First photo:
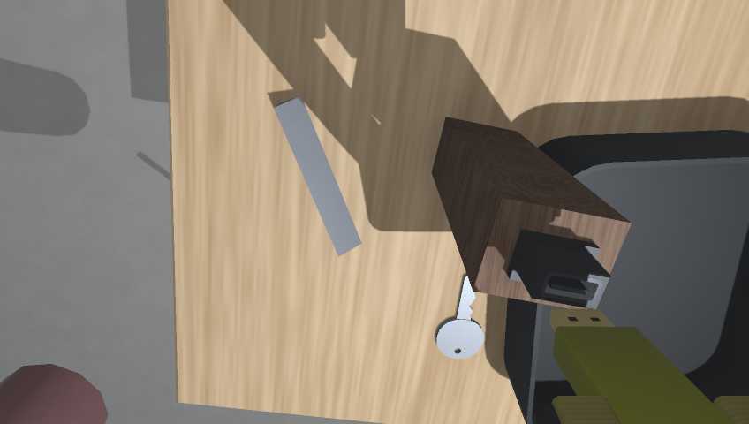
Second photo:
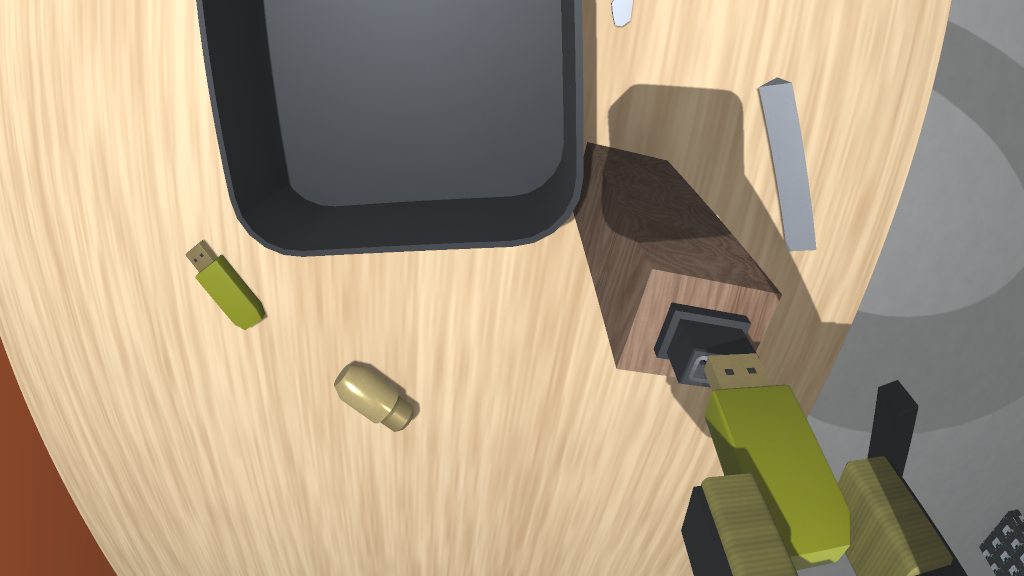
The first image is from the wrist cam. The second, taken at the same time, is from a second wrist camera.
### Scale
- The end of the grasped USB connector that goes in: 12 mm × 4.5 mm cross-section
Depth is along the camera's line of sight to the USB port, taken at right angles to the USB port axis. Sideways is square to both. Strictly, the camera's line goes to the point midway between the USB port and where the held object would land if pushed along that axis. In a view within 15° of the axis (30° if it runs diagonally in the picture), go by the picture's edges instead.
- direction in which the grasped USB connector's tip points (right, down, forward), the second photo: [-0.02, -0.56, 0.83]
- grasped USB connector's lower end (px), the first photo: (574, 316)
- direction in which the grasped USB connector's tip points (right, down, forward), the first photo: [0.02, -0.26, 0.96]
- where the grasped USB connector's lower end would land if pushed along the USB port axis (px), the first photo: (568, 307)
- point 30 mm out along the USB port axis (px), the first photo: (627, 365)
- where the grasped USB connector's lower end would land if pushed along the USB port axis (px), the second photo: (724, 351)
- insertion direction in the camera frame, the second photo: [-0.01, -0.47, 0.88]
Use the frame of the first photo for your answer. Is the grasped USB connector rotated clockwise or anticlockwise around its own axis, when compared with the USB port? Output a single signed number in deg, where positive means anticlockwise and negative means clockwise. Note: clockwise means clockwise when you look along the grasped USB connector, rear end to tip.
+11
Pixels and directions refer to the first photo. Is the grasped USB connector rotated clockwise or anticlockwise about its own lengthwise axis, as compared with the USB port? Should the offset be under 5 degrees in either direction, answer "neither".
anticlockwise
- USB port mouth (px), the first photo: (571, 288)
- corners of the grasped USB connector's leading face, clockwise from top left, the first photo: (550, 308), (599, 308), (597, 324), (549, 324)
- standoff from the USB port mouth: 4.0 mm
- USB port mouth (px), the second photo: (720, 371)
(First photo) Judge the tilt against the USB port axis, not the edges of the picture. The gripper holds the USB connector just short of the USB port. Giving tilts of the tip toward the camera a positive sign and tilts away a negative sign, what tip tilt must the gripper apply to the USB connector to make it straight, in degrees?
+5°
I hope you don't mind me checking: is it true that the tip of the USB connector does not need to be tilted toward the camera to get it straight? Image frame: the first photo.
No
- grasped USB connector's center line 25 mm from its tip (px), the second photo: (767, 447)
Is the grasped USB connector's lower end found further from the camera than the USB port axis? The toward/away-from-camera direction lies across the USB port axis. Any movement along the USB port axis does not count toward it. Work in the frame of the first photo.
yes
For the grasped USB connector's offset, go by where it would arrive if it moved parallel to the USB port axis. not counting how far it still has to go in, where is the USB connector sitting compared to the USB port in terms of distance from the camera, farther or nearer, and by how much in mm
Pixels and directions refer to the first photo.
farther, 4.7 mm
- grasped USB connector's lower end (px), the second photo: (730, 361)
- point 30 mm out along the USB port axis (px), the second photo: (763, 463)
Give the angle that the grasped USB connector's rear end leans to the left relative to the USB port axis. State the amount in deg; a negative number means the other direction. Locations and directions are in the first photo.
-3
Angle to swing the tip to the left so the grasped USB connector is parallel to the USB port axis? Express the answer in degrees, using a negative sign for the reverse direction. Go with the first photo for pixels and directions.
-3
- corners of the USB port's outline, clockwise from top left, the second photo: (700, 359), (747, 366), (738, 383), (692, 377)
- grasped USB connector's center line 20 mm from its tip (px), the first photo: (609, 360)
